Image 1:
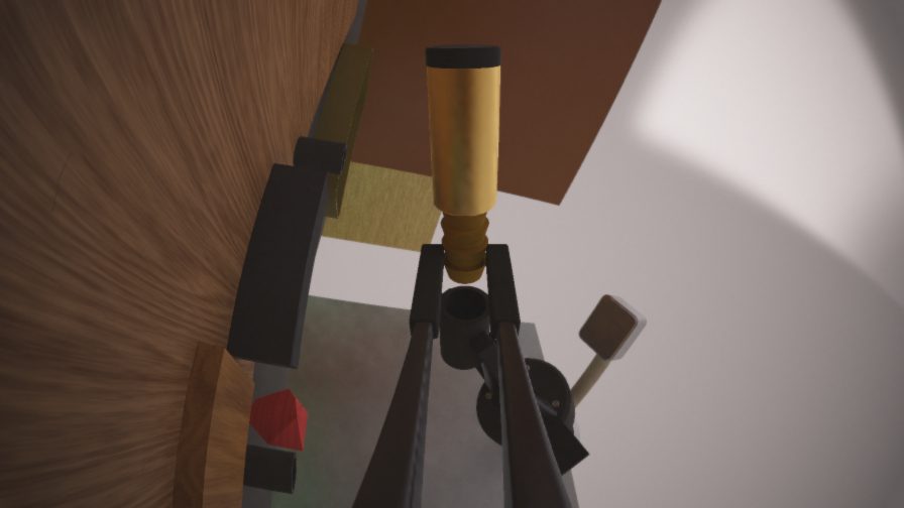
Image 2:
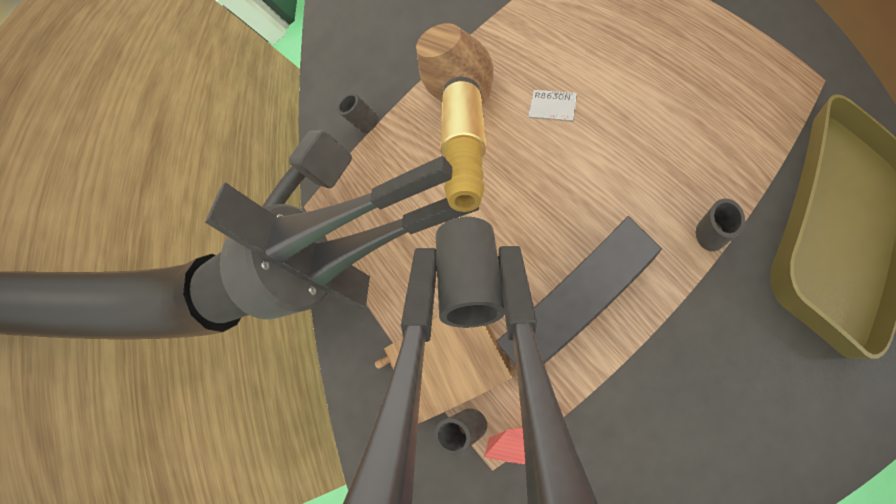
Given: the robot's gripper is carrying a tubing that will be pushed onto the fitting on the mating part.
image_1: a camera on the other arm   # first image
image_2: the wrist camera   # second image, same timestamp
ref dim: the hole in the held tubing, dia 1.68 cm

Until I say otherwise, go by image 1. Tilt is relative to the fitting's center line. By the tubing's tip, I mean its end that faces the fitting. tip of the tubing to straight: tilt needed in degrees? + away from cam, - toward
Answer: +3.4°

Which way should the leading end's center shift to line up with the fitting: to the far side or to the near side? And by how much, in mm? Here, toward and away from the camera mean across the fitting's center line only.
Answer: 0 mm

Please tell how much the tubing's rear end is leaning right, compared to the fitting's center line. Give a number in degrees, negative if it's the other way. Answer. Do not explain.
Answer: -1.4

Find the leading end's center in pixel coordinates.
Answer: (465, 303)

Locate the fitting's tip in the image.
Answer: (464, 272)

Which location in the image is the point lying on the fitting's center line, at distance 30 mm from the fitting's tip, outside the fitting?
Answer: (464, 327)

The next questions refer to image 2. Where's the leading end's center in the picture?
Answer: (464, 234)

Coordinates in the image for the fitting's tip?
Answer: (464, 201)

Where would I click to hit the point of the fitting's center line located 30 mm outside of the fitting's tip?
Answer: (466, 268)

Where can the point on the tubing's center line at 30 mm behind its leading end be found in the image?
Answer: (471, 310)

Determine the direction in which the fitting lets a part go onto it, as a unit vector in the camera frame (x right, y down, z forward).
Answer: [0.01, -0.85, 0.53]

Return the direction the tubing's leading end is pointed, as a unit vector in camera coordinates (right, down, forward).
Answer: [-0.05, -0.84, 0.54]

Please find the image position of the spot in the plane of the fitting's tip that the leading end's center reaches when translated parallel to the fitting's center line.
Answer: (464, 201)

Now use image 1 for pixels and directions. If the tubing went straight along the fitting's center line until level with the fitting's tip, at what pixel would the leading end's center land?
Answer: (465, 273)
